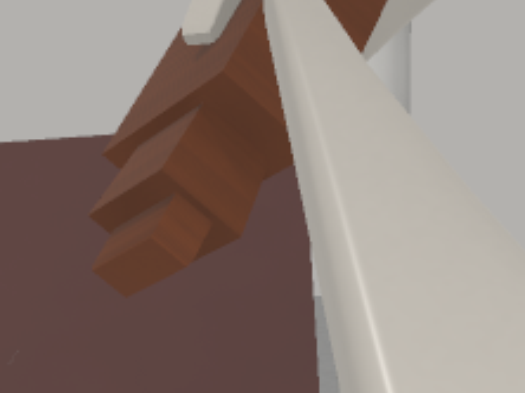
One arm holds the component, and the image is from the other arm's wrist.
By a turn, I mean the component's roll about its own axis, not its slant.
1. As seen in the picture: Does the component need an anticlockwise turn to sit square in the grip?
No
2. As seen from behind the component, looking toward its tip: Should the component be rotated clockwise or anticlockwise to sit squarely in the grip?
Anticlockwise
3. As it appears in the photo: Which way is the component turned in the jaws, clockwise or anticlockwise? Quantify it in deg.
Anticlockwise, 25 degrees
